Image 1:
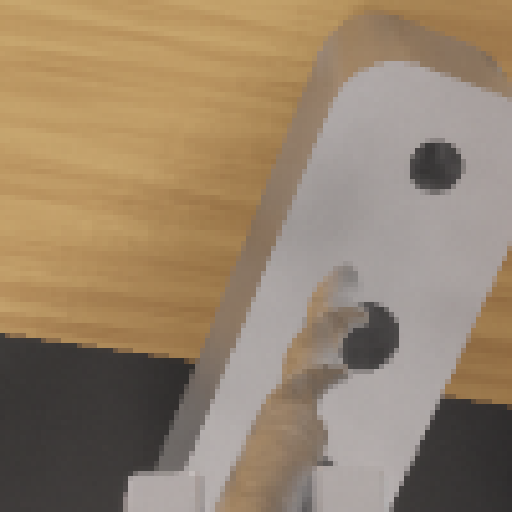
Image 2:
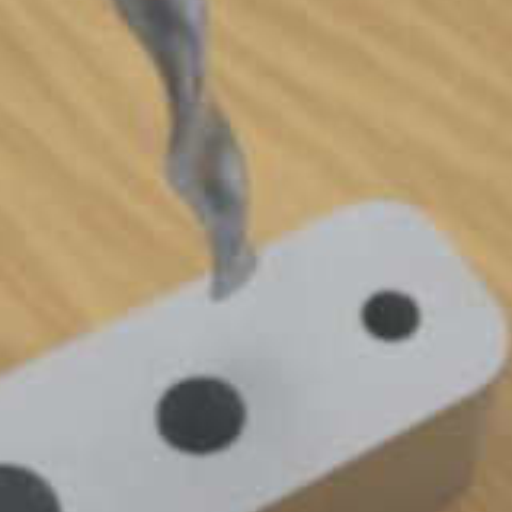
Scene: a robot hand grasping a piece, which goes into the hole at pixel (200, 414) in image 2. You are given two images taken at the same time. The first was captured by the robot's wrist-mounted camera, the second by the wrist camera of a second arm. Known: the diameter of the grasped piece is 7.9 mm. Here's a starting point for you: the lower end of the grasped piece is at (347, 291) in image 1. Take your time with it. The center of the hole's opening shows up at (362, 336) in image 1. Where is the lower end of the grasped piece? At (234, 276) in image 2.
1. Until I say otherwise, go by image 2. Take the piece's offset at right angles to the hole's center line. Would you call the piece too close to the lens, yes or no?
No
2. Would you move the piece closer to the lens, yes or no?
Yes
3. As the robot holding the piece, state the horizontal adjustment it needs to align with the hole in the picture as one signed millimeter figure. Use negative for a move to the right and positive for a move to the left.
+5.8 mm
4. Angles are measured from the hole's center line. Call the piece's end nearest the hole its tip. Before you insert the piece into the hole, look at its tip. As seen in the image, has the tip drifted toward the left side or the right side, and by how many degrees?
The right side, 6 degrees
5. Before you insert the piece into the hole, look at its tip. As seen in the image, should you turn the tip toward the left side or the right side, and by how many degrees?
The left side, 6 degrees
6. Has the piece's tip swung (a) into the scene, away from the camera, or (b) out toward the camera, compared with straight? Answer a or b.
b
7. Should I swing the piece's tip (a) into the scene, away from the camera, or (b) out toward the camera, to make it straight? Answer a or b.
a
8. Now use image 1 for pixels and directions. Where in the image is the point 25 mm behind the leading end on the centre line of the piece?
(320, 358)
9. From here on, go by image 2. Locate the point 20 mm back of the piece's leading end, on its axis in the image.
(195, 131)
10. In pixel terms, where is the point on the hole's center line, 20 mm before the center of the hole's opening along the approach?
(183, 317)
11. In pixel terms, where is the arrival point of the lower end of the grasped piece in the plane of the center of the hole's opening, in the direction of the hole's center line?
(240, 335)
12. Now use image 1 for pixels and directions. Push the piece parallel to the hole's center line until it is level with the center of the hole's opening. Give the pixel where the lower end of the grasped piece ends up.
(341, 261)
